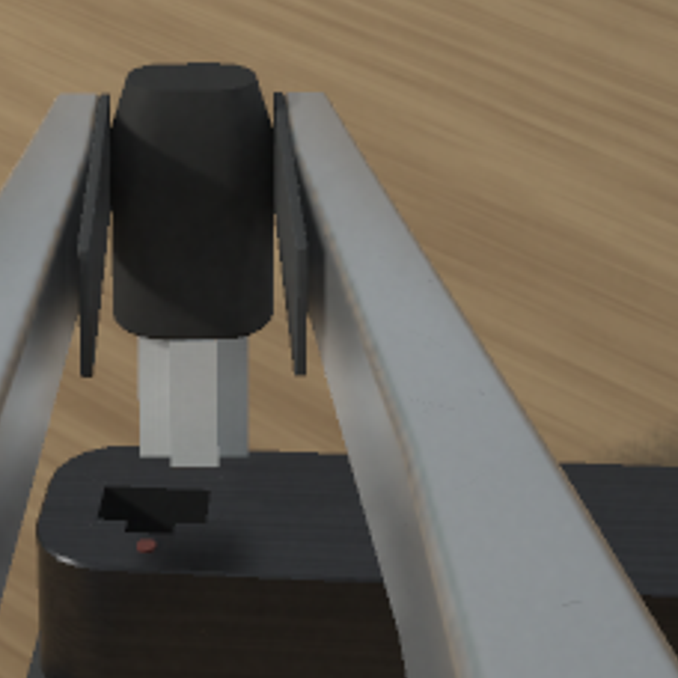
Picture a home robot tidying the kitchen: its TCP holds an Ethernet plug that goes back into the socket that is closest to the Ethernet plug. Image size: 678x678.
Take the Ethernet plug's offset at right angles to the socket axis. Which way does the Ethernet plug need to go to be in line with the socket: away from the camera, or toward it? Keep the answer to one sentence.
It needs to go toward the camera.
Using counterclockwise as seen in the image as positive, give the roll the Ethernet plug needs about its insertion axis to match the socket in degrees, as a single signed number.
-5.0
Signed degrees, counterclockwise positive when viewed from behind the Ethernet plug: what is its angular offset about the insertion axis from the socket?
+5.0
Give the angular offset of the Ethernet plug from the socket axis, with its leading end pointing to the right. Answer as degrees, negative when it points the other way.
0.0
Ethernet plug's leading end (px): (194, 442)
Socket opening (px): (154, 504)
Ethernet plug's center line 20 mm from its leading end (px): (192, 273)
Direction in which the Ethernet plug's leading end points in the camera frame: [0.01, 0.96, 0.28]
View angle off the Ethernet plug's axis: 60.5°
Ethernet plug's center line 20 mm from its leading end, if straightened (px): (192, 273)
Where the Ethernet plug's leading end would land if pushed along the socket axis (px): (194, 497)
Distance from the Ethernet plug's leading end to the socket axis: 4.6 mm
